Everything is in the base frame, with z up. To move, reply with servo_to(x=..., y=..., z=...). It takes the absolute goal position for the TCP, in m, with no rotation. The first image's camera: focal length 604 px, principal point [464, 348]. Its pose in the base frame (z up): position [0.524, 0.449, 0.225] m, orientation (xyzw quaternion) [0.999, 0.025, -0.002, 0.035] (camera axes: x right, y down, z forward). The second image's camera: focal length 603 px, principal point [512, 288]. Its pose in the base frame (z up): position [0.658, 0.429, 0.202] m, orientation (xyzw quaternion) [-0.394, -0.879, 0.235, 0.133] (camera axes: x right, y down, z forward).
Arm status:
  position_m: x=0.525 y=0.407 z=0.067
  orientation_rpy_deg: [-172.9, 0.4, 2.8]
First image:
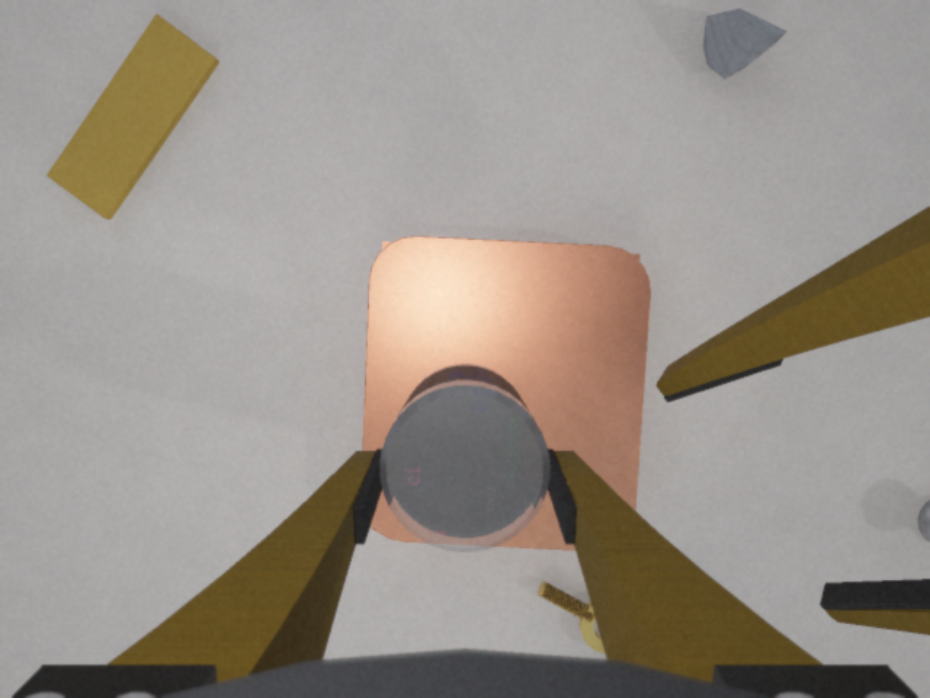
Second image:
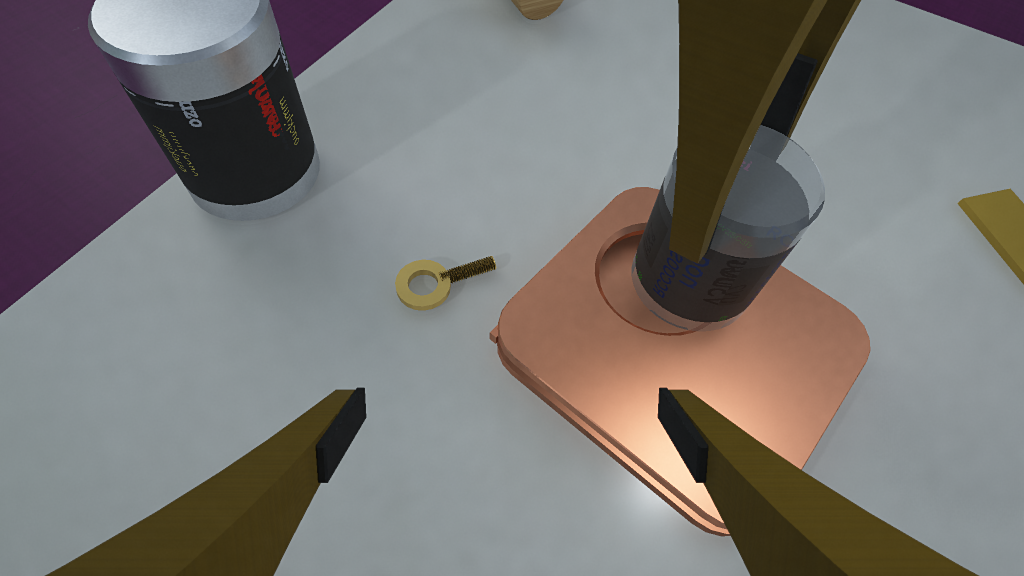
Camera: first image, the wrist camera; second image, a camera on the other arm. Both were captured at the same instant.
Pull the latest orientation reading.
[-172.9, 0.4, 2.8]
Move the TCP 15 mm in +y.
servo_to(x=0.525, y=0.422, z=0.067)
